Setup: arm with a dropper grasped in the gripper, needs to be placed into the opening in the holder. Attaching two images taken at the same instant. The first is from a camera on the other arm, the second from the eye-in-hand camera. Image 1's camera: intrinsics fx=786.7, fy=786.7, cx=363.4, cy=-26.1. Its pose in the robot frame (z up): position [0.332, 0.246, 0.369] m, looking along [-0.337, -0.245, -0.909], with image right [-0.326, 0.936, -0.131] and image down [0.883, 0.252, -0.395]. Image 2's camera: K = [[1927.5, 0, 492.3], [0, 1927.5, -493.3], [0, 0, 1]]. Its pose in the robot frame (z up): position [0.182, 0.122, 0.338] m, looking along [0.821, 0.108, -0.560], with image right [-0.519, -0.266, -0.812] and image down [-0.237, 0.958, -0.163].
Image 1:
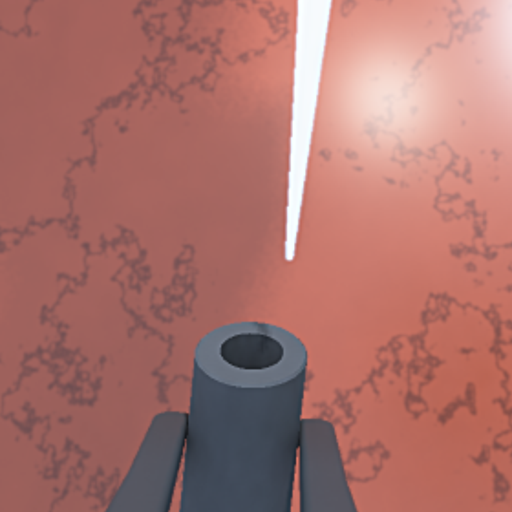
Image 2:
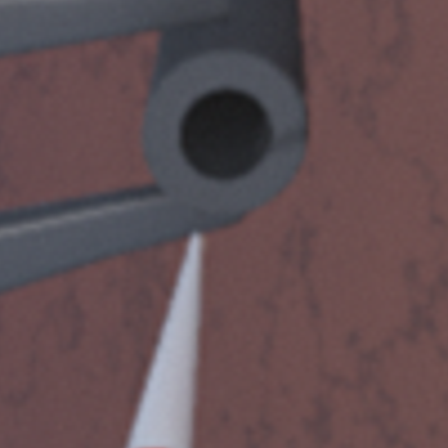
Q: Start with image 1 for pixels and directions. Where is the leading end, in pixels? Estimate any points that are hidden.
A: [289, 257]

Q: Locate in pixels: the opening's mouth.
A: [252, 350]

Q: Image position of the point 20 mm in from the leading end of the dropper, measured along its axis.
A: [301, 130]

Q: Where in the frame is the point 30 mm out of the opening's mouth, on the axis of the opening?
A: [271, 165]

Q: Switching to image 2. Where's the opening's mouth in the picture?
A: [225, 134]

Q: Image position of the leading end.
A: [197, 239]

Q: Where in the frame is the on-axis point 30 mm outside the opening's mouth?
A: [219, 247]

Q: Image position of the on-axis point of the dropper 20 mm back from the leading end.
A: [181, 330]

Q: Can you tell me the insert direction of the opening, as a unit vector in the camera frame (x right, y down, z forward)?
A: [-0.12, -0.02, 0.99]

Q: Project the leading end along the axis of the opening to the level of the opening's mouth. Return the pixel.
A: [203, 176]

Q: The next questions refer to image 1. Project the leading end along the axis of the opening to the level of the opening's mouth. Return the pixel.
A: [278, 362]

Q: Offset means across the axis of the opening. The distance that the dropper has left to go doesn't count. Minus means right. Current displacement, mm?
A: -4.2 mm

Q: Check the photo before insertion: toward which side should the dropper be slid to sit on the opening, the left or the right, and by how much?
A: The left, 4.2 mm

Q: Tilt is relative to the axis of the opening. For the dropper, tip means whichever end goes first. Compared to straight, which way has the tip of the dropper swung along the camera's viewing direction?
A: Away from the camera

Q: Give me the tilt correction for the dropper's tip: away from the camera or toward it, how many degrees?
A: Toward the camera, 2°

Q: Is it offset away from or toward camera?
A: Toward

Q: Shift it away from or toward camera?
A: Away

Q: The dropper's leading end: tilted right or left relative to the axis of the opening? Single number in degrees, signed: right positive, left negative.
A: 0

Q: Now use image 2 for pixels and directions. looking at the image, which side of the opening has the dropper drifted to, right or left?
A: left

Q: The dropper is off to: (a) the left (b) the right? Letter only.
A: a
